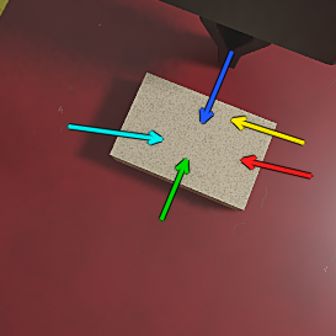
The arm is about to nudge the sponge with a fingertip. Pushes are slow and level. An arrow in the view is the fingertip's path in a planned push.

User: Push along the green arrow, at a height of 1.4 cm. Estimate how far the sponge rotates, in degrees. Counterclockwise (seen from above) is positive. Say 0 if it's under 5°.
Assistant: 0
